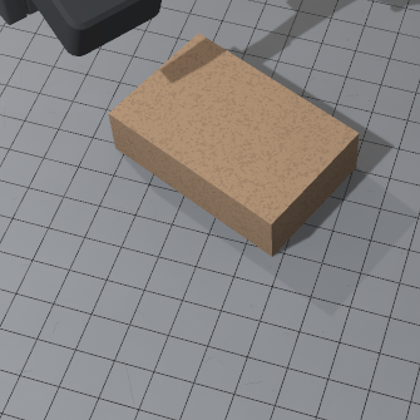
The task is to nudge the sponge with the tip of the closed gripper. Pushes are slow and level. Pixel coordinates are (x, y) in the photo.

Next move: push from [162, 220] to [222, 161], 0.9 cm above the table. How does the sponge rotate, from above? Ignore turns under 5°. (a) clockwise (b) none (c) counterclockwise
b
